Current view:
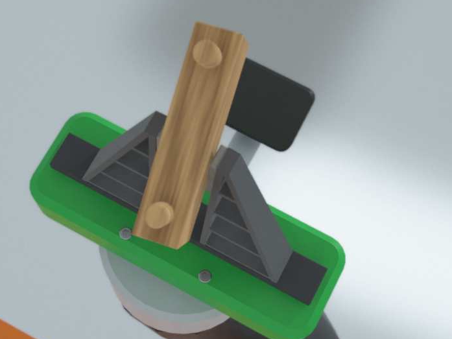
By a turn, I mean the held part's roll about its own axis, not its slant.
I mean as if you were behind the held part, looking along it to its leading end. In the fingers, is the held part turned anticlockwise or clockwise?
Clockwise
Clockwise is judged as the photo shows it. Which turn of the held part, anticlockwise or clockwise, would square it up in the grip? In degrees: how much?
10 deg clockwise
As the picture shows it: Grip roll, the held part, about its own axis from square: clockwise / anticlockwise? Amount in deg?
10 deg anticlockwise
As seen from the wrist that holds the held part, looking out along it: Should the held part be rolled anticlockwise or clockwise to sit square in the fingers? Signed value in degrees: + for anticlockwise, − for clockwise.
10
